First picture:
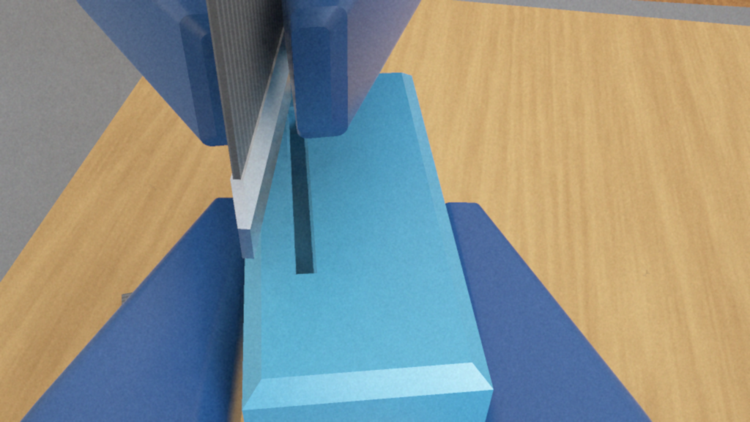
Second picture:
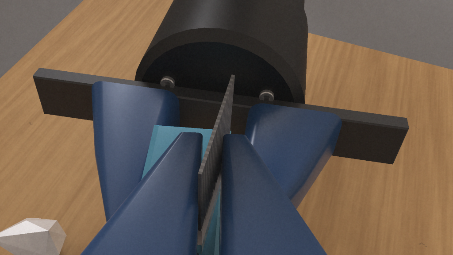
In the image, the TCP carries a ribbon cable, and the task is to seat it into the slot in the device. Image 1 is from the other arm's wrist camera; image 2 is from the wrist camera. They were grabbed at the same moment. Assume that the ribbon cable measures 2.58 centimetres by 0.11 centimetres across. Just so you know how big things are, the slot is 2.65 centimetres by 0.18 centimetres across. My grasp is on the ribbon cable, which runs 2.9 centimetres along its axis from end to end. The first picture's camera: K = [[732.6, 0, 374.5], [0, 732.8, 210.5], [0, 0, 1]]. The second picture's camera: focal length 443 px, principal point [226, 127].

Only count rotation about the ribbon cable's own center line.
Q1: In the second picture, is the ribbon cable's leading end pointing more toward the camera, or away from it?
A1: away
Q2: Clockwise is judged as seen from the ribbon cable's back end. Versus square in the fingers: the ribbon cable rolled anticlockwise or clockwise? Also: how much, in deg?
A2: clockwise, 12°
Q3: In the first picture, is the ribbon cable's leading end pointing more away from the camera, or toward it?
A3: away
